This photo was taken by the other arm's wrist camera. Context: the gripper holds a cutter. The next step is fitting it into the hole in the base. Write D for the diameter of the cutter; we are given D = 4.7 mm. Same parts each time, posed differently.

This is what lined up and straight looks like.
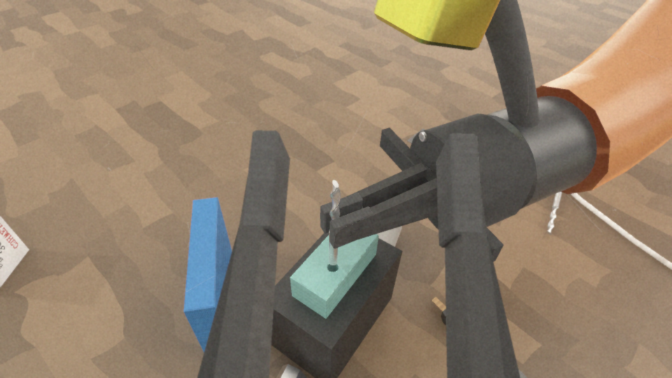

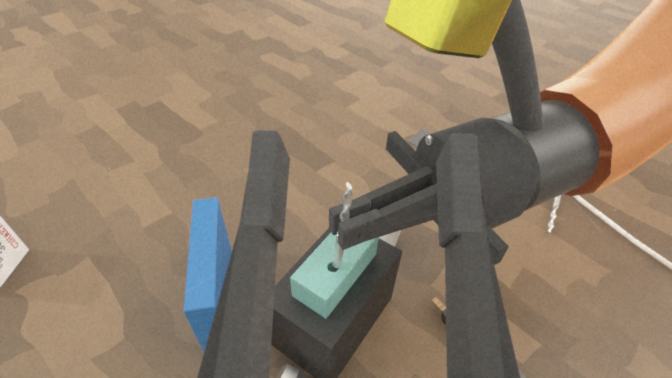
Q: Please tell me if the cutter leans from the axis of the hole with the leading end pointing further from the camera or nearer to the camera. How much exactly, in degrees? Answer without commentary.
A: 2.3 deg nearer
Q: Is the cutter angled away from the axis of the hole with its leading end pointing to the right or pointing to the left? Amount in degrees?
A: 3.8 deg left
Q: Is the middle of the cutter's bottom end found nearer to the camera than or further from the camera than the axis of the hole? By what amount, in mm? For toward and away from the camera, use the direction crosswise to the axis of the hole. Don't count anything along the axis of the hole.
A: 1.0 mm further
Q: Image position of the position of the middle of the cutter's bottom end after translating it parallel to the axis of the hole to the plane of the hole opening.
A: (336, 265)
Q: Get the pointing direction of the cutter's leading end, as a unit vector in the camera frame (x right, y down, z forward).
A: [-0.09, 0.73, 0.68]

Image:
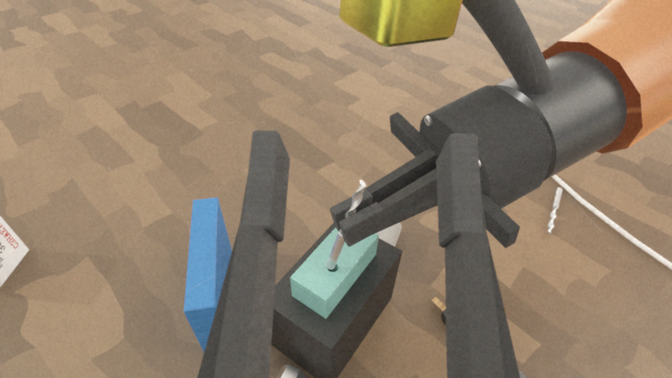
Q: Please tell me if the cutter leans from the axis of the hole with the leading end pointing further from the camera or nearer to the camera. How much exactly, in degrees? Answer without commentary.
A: 6.2 deg nearer
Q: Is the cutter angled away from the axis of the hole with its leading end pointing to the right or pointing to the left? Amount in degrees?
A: 13.5 deg left
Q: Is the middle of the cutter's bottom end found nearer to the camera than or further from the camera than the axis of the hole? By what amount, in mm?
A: 1.5 mm nearer
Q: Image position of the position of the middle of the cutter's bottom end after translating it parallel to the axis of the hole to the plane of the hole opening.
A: (329, 269)
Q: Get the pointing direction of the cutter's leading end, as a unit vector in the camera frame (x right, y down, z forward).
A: [-0.26, 0.75, 0.61]

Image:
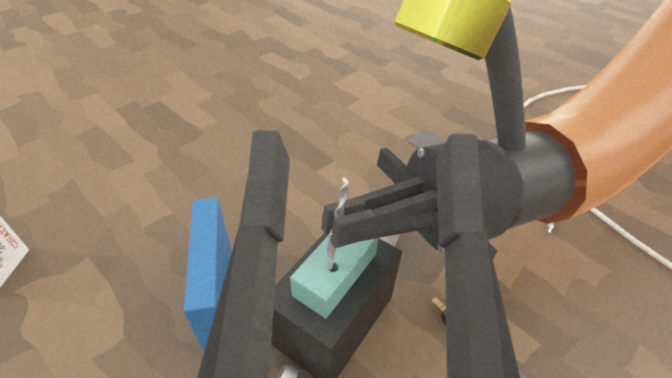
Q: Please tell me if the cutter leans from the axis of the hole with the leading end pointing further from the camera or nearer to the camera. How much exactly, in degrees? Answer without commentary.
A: 7.5 deg nearer
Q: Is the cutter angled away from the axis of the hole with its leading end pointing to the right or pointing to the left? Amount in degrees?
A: 7.0 deg left
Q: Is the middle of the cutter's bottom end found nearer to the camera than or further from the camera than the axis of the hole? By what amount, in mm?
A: 0.4 mm nearer
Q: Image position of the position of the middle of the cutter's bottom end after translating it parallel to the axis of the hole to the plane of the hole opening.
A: (328, 267)
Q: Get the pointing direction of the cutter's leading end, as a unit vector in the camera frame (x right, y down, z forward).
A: [-0.15, 0.78, 0.61]

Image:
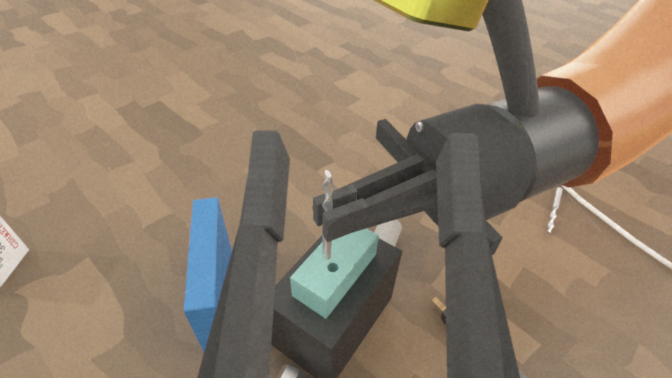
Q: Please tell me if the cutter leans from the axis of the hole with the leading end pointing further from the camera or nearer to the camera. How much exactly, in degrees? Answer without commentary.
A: 0.0 deg
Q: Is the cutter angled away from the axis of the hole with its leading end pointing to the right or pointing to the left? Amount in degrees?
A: 0.0 deg
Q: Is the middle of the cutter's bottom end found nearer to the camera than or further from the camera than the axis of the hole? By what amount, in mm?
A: 1.7 mm nearer
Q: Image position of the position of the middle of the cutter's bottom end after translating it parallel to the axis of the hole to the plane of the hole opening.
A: (326, 269)
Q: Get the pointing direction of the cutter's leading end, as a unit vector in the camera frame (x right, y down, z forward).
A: [-0.02, 0.70, 0.71]

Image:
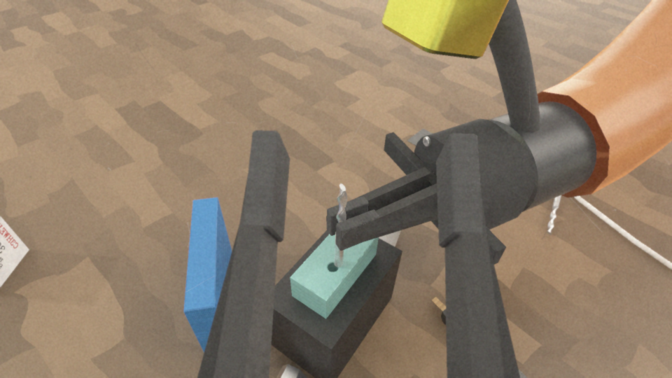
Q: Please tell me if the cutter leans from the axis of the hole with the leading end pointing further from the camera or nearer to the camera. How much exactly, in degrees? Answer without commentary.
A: 0.4 deg nearer
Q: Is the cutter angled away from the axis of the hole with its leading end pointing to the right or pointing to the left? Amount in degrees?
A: 0.1 deg left
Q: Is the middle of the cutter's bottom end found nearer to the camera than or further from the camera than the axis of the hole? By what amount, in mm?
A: 1.8 mm further
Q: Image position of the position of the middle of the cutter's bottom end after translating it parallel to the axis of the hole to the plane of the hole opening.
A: (338, 264)
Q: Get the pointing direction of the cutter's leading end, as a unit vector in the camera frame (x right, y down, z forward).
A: [-0.03, 0.71, 0.71]

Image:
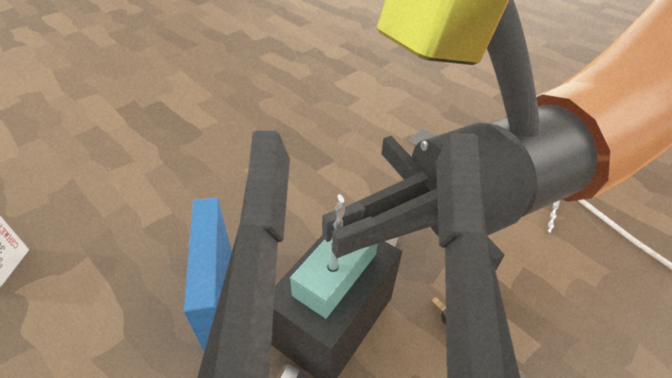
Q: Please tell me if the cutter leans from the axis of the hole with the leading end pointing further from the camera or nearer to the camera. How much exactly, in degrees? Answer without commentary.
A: 4.4 deg further
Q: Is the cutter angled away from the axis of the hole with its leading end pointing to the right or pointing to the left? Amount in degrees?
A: 2.5 deg left
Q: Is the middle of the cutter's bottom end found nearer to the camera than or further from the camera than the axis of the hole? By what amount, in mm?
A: 0.0 mm
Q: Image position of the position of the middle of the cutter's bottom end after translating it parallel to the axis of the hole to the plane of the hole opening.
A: (332, 266)
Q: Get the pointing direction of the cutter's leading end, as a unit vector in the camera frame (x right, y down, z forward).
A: [-0.06, 0.64, 0.76]

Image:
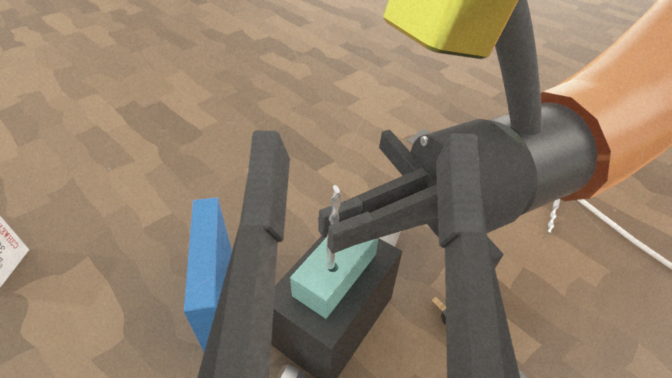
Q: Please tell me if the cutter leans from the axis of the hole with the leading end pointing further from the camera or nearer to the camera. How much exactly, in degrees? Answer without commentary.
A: 1.1 deg further
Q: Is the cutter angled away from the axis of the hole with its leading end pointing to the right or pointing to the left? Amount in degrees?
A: 2.1 deg left
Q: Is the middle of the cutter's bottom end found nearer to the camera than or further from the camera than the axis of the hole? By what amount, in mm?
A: 3.0 mm nearer
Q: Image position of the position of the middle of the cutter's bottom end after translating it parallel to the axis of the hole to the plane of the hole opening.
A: (329, 271)
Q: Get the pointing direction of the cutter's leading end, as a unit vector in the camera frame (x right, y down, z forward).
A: [-0.06, 0.69, 0.72]
